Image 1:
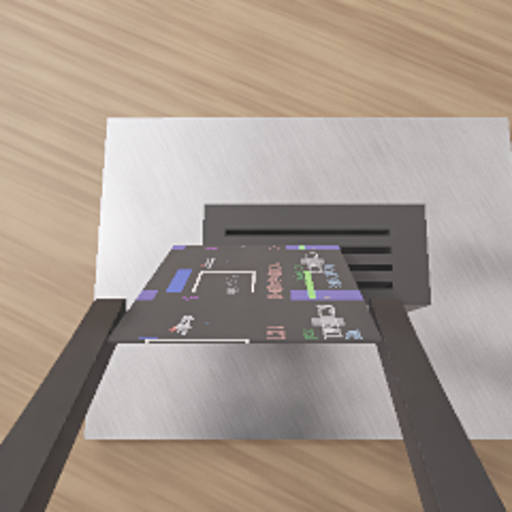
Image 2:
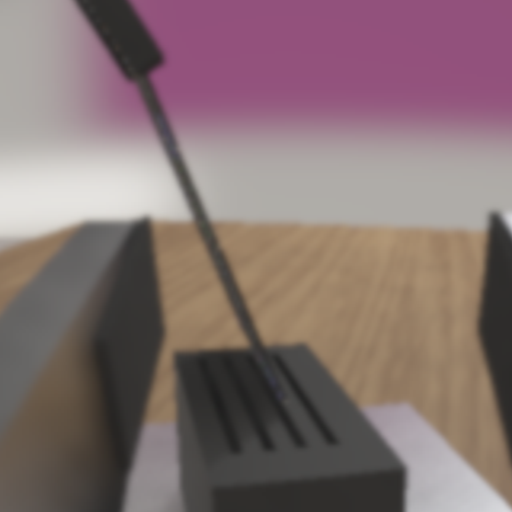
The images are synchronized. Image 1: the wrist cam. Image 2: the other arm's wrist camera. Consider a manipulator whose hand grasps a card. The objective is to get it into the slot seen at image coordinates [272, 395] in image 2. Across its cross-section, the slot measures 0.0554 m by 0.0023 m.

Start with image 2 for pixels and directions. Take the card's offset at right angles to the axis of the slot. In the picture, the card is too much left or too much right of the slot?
Too much left
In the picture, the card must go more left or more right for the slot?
More right
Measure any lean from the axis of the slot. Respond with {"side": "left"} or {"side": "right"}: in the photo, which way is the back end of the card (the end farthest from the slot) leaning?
{"side": "left"}
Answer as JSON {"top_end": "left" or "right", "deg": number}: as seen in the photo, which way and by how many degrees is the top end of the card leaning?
{"top_end": "left", "deg": 21.2}
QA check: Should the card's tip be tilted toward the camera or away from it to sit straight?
The tip should be tilted 4.6° toward the camera.
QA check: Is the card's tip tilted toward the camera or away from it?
The tip is tilted 4.6° away from the camera.
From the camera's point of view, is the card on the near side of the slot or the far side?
The far side.
